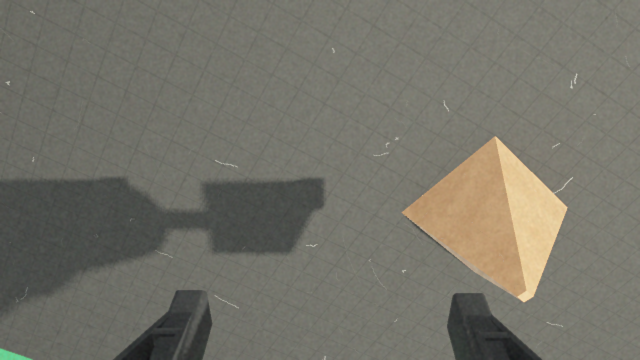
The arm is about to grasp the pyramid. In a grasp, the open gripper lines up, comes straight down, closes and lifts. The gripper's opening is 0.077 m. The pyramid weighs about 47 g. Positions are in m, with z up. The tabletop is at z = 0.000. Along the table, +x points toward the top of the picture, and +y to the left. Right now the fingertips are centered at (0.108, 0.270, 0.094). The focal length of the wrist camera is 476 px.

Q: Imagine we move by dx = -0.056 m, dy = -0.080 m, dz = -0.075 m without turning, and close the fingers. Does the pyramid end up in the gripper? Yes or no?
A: No

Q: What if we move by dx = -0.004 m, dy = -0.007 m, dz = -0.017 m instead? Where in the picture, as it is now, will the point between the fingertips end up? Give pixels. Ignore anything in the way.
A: (348, 280)

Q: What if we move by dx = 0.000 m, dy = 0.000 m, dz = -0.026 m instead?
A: (329, 257)

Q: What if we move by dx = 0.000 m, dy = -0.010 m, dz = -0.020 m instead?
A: (358, 268)

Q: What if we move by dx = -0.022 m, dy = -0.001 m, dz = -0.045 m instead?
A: (330, 266)

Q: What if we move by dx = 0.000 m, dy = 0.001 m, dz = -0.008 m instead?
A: (326, 290)
